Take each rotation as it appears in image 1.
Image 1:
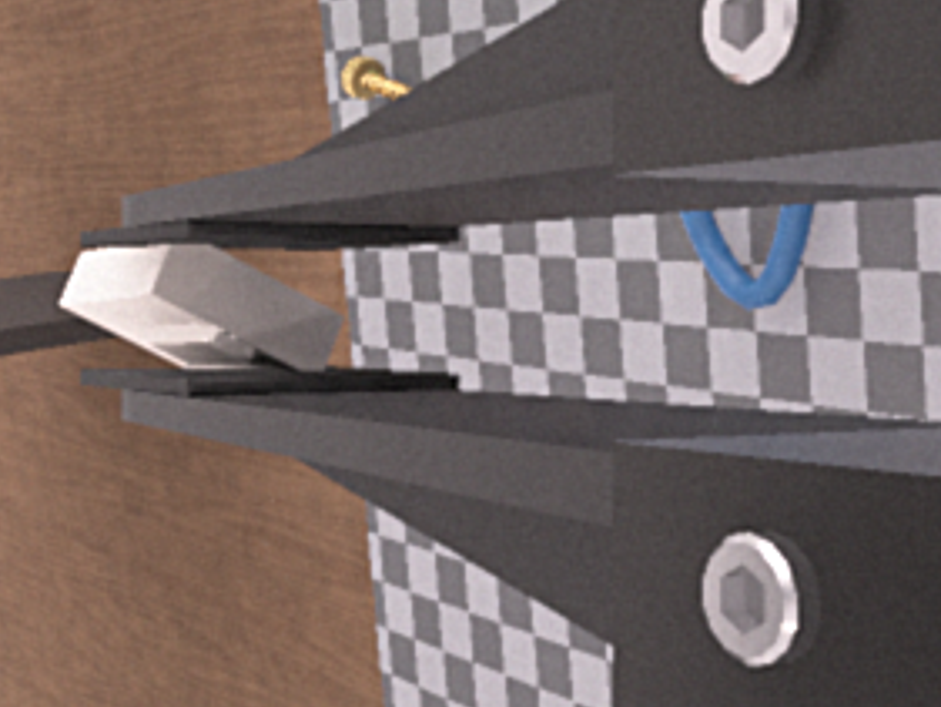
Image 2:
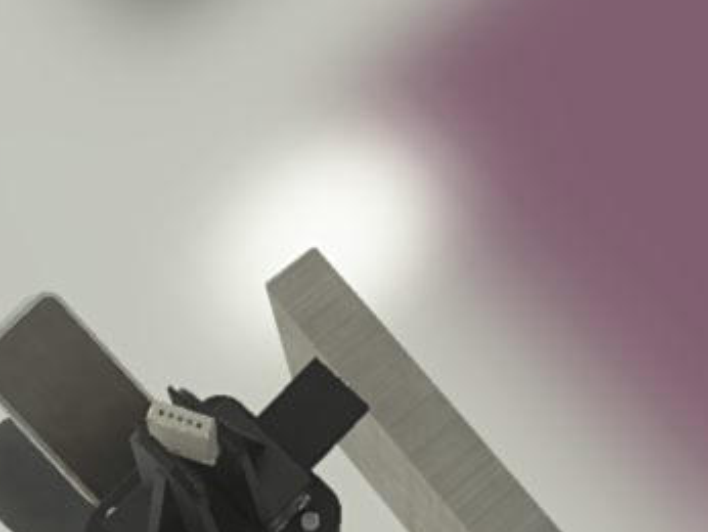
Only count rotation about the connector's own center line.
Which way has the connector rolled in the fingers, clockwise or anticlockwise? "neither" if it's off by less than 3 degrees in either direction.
clockwise

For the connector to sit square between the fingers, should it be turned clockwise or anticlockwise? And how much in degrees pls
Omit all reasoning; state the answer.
anticlockwise, 25 degrees
